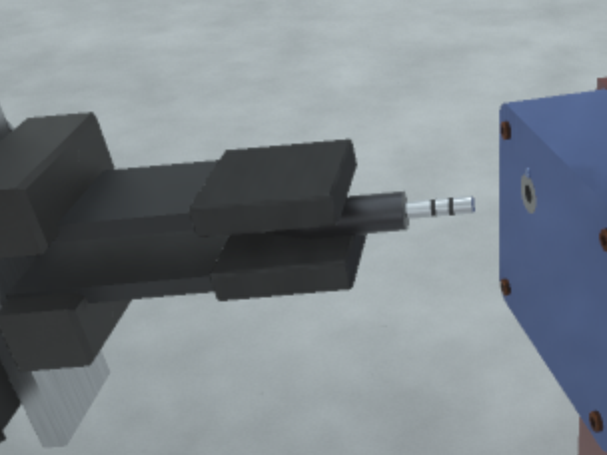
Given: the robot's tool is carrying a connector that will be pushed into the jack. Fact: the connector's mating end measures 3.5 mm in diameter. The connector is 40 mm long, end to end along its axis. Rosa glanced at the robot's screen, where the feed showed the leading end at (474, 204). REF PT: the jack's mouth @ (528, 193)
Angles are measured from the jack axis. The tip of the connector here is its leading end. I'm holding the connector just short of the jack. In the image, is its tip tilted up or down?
Down
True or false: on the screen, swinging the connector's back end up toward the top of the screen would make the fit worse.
True
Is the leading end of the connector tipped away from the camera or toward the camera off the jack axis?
Toward
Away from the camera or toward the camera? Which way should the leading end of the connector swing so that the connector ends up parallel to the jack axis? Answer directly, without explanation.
Away
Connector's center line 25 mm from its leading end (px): (350, 215)
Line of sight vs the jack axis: 70.3 degrees
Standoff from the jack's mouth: 12 mm
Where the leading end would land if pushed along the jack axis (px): (528, 194)
